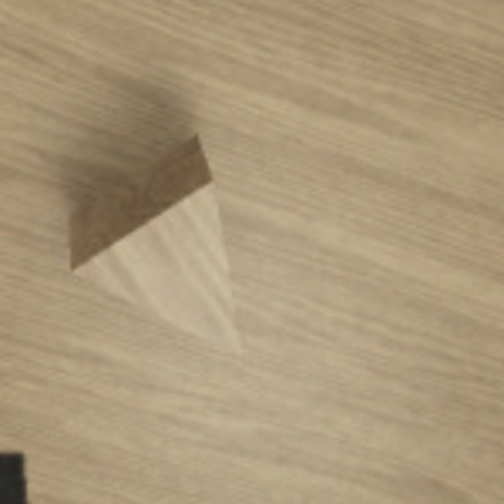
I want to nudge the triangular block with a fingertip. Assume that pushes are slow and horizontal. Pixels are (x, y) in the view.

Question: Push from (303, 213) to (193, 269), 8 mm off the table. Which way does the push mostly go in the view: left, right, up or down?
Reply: left

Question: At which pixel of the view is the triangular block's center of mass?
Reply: (169, 244)

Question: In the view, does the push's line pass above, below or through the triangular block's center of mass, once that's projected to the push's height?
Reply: Below it

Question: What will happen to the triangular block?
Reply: It slides, and turns clockwise by about 25° (seen from above).
